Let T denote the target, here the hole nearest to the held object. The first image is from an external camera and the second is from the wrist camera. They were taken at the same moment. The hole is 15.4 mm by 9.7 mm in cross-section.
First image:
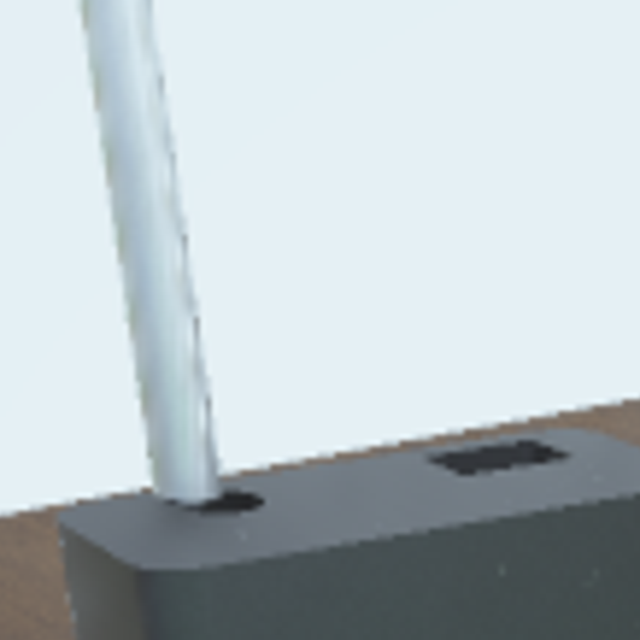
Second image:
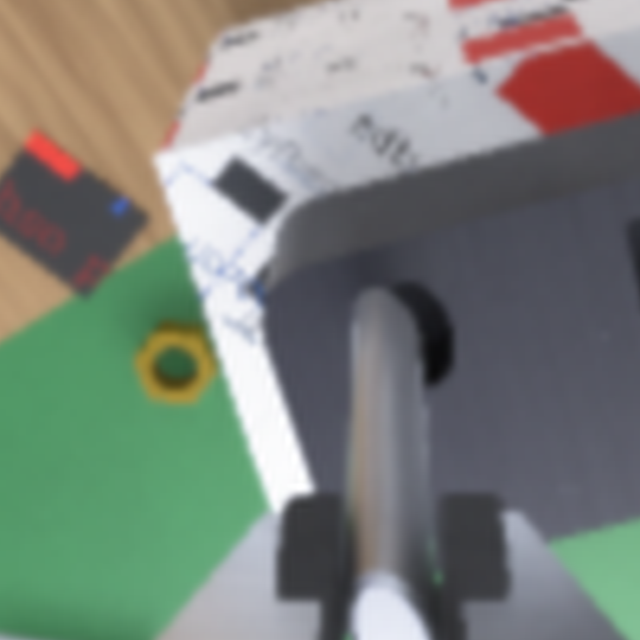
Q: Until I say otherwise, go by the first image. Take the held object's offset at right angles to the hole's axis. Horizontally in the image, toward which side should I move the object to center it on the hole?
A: The right.
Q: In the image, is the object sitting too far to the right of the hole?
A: No
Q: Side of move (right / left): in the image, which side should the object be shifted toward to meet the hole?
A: Right
